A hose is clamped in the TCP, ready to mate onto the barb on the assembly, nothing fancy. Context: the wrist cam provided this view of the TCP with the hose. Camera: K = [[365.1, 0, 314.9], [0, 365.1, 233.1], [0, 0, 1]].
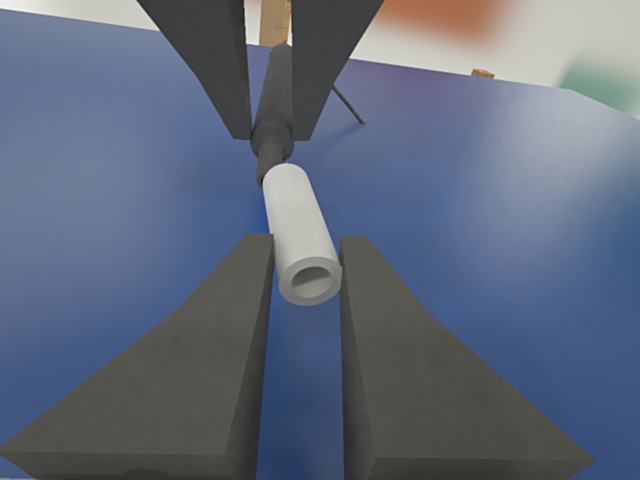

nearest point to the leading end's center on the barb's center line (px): [267, 184]
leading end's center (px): [285, 184]
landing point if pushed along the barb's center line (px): [285, 182]

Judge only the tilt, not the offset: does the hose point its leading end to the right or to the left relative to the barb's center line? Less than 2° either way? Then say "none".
left

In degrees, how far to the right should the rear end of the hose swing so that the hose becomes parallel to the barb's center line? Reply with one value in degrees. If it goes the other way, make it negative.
-8
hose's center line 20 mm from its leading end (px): [296, 223]
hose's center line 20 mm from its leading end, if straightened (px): [283, 228]
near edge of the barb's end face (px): [268, 172]
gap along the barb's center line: 1.2 mm
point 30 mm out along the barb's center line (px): [258, 253]
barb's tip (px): [267, 181]

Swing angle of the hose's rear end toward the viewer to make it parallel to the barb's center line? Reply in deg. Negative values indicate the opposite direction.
-5

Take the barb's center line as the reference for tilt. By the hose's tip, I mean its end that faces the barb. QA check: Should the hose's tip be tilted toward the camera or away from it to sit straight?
The tip should be tilted 5° toward the camera.
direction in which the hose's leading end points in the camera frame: [-0.19, -0.58, 0.79]
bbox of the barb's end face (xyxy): [256, 172, 278, 190]
